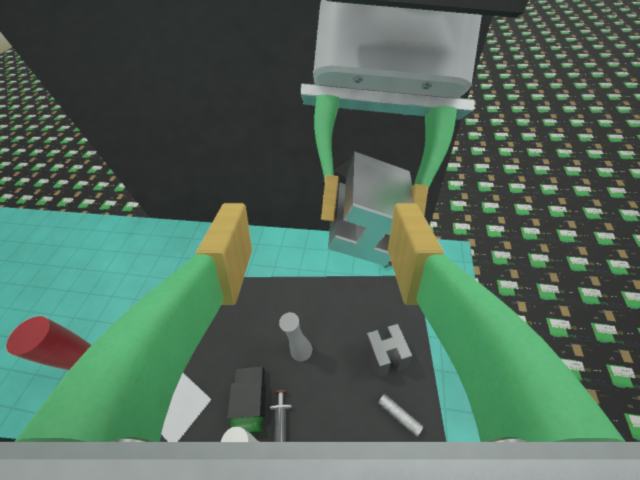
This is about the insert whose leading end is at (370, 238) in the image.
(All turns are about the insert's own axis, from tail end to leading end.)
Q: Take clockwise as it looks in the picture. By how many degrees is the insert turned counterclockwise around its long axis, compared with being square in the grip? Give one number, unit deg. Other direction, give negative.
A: -16
